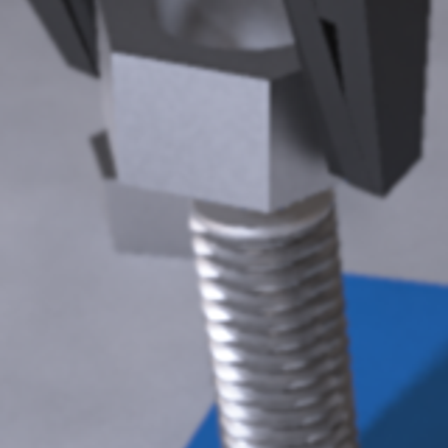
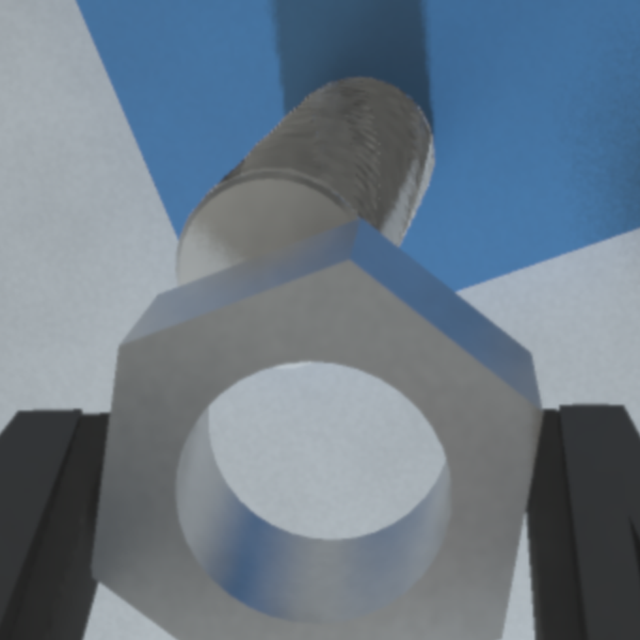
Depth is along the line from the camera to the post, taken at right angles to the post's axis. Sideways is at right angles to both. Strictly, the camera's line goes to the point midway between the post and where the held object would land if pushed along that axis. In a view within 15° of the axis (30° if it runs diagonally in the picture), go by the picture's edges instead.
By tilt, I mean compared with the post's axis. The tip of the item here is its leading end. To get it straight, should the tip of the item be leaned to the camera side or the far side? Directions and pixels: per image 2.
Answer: Lean it 5° to the camera side.

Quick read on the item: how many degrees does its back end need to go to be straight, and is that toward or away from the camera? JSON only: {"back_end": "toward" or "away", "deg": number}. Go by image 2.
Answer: {"back_end": "away", "deg": 5}

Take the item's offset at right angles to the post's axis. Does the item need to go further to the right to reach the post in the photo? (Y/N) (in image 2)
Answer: N

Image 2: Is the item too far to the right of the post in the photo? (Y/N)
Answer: Y

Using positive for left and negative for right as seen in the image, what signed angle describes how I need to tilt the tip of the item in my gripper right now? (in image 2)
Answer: -3°

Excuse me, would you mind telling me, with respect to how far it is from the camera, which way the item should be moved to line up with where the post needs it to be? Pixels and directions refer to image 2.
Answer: Nearer the camera

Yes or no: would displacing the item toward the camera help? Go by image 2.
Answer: Yes
